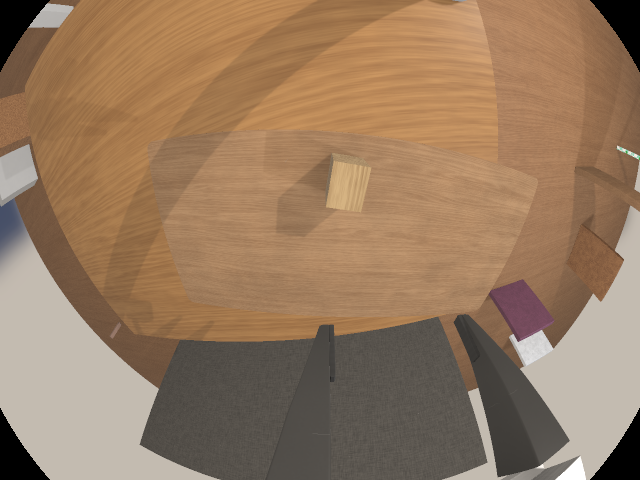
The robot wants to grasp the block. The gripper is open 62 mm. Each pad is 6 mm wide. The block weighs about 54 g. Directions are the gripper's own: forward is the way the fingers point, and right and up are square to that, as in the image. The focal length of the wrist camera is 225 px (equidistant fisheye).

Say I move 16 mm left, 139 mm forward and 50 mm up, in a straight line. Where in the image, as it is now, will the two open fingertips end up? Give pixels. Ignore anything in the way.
(310, 154) and (379, 156)

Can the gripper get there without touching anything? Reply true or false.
true
